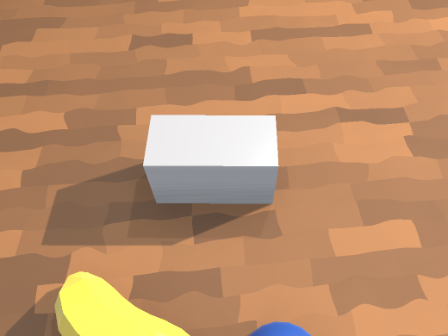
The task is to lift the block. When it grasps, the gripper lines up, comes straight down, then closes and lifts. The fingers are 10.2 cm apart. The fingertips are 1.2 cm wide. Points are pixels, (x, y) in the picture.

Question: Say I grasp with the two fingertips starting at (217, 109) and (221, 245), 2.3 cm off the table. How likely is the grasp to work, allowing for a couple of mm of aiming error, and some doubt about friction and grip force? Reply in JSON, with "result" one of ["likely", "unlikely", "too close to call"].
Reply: {"result": "likely"}
